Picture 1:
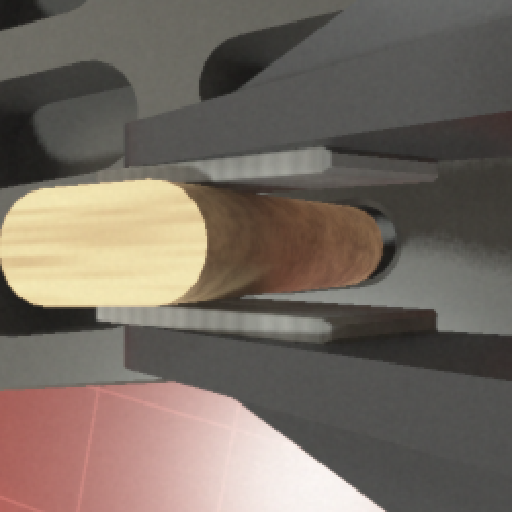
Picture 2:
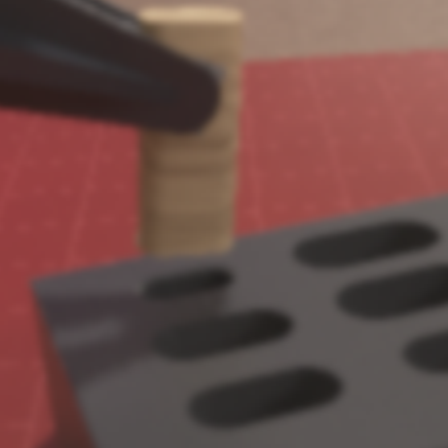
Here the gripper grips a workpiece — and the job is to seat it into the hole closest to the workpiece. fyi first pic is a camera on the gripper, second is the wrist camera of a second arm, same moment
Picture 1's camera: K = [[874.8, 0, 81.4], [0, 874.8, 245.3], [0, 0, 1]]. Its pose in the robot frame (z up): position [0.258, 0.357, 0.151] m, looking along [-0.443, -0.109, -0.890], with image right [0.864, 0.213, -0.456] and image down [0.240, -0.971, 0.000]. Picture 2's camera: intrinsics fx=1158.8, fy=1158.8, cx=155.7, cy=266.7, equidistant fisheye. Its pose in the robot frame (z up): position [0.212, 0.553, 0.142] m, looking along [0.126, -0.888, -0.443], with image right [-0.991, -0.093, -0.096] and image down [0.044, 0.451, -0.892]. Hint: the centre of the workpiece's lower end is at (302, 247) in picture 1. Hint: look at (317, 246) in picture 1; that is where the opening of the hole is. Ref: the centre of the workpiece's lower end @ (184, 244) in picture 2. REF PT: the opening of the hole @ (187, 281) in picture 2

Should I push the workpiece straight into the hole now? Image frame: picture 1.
Not yet. Tilt the workpiece's rear end 7° right, pivoting on its tip. Roll it 5° counterclockwise, as seen from its rear end. Then slide it straight in.
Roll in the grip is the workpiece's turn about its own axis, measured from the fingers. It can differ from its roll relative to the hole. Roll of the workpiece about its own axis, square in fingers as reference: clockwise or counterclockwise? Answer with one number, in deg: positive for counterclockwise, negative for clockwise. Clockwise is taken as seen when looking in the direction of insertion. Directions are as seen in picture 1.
2
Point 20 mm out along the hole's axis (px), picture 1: (277, 247)
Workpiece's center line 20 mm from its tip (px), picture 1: (233, 246)
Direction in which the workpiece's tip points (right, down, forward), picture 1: [0.56, 0.00, 0.83]
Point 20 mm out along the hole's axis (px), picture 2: (178, 188)
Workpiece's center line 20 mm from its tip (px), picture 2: (187, 147)
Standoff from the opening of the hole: 8.1 mm
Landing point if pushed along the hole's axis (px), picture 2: (188, 281)
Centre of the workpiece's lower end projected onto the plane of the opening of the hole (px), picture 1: (317, 246)
